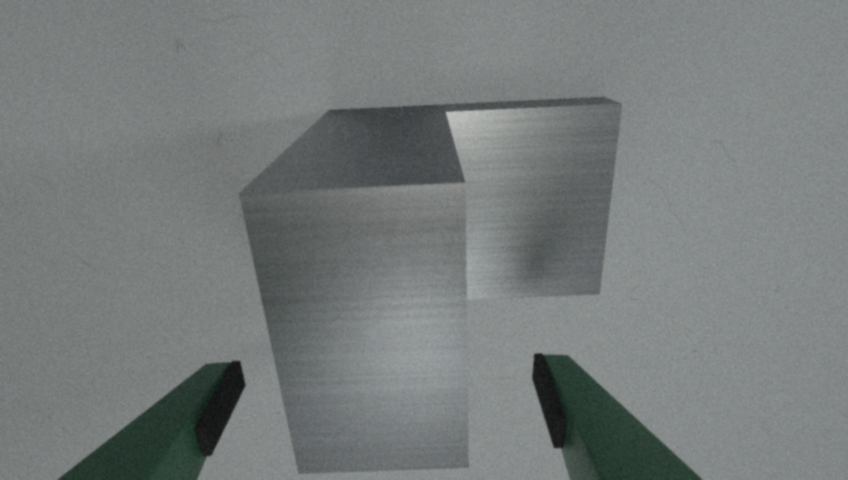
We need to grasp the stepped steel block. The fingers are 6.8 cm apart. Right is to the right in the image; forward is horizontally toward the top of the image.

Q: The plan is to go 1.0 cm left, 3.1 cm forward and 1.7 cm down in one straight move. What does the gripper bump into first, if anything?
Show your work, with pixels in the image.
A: Path of the gripper's tip: (387, 368) to (348, 218)
Height above the table: 3.5 cm to 1.8 cm
Nothing is in the way.
Answer: Nothing
